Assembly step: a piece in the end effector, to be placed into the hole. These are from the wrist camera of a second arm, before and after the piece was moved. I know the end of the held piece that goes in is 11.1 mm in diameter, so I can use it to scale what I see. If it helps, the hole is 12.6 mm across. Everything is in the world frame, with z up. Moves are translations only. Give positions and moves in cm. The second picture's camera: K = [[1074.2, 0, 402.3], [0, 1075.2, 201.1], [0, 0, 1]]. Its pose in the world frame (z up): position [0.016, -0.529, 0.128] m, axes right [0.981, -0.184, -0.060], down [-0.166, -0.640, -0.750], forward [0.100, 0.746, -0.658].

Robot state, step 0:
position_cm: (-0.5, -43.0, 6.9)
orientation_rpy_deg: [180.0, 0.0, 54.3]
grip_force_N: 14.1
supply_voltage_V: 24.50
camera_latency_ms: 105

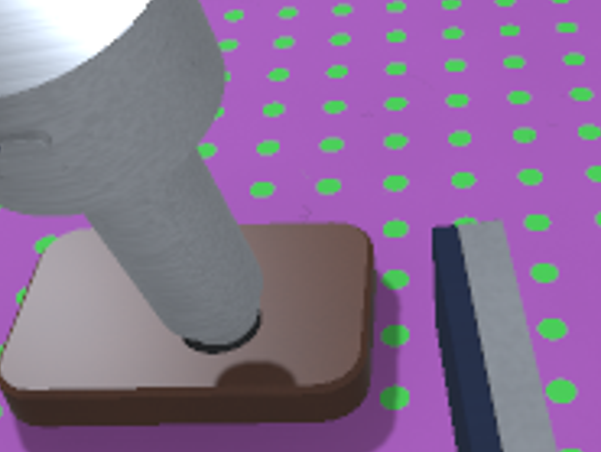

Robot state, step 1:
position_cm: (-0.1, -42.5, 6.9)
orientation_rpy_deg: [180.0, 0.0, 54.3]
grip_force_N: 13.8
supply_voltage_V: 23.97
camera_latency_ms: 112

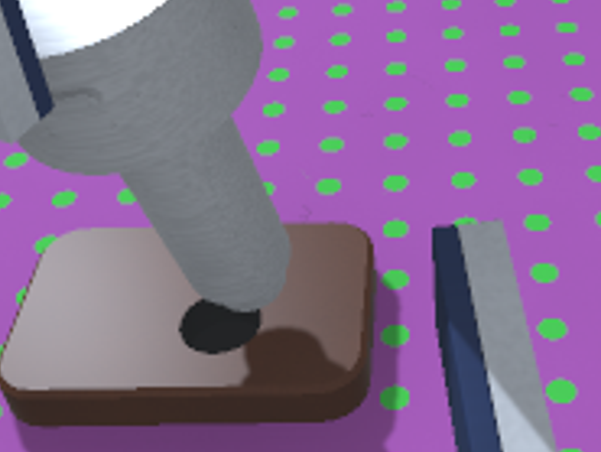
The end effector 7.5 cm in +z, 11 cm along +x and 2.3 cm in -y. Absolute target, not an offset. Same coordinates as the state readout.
(10.9, -44.8, 14.4)

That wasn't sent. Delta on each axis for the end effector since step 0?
(0.4, 0.5, 0.0)
